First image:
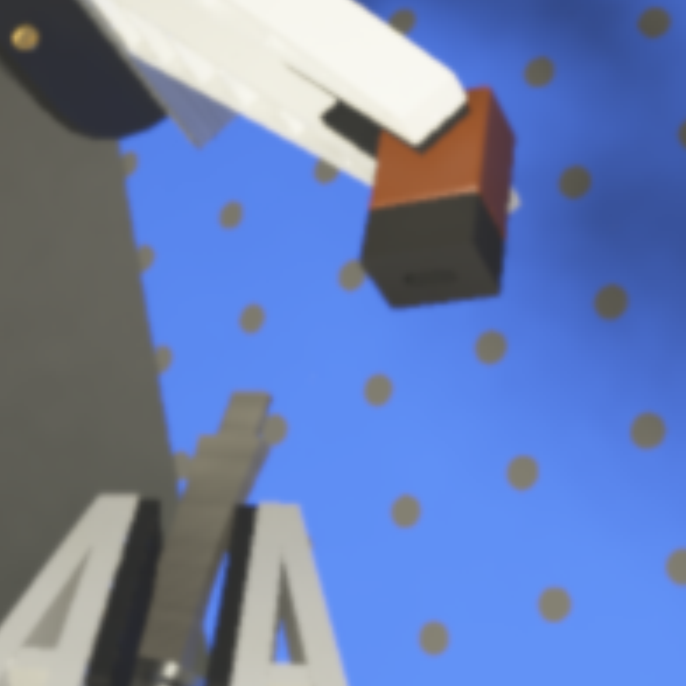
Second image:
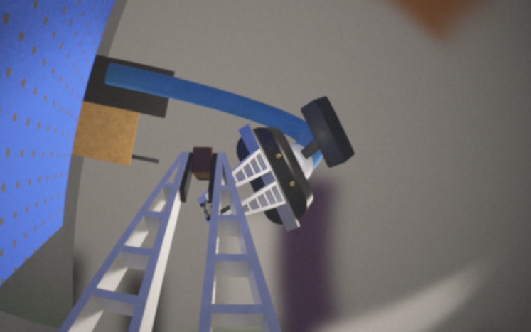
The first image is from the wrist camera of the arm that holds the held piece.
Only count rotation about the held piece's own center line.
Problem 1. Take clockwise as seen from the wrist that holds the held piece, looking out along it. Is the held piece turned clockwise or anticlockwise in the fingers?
Anticlockwise
